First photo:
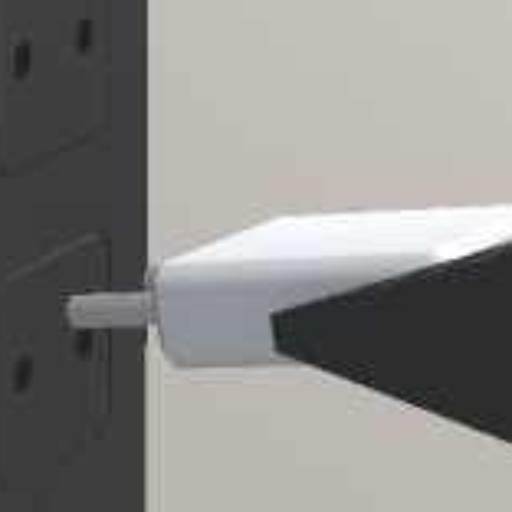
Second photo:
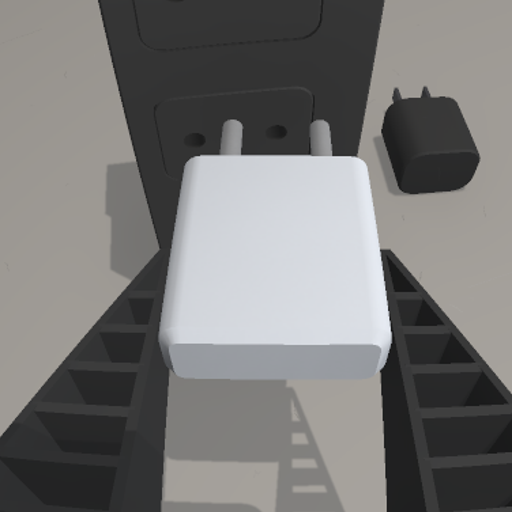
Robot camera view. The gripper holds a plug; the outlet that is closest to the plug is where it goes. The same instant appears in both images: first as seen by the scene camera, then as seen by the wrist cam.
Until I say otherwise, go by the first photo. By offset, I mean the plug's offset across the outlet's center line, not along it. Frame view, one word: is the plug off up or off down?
up
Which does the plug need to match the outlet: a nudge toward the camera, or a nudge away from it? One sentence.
It needs a nudge toward the camera.
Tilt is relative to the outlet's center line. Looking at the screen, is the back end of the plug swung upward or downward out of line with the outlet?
upward
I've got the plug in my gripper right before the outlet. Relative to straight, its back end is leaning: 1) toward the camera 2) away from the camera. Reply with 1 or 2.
1
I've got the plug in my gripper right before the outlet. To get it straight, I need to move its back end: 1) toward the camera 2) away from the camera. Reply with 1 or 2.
2
